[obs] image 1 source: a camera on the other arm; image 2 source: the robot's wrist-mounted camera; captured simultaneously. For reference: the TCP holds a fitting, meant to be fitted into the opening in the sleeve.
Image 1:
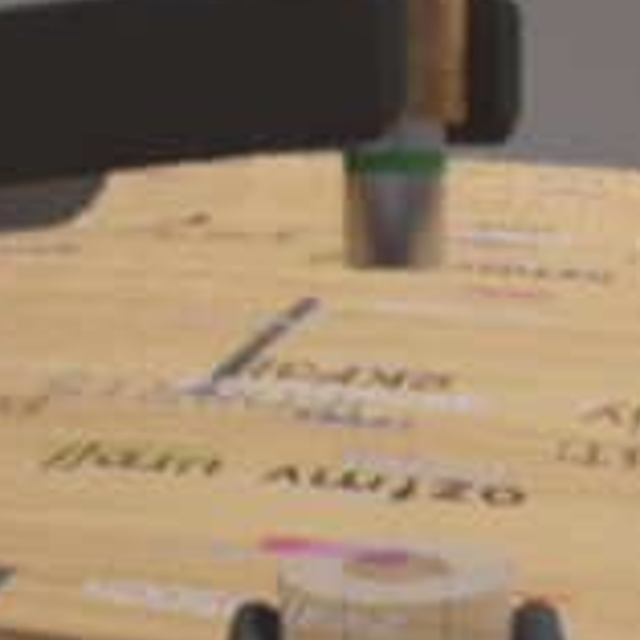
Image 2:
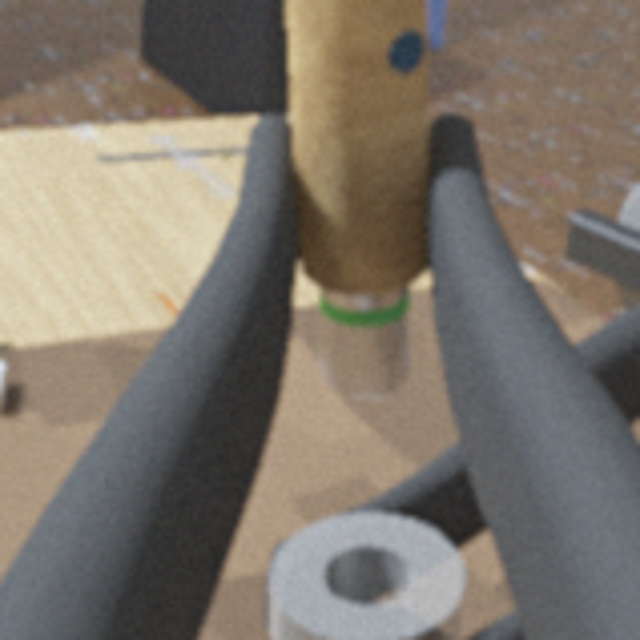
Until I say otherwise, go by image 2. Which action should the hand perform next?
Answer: It's lined up and straight, so slide it straight in.
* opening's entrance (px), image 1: [395, 566]
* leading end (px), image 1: [395, 267]
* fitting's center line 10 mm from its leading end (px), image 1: [393, 155]
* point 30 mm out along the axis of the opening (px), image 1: [391, 238]
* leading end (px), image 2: [365, 374]
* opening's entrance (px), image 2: [367, 574]
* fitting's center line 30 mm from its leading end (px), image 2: [360, 98]
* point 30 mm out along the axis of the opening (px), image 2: [368, 353]
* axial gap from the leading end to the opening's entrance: 27.4 mm
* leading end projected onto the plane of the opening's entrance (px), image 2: [364, 574]
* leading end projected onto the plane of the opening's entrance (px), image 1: [398, 565]
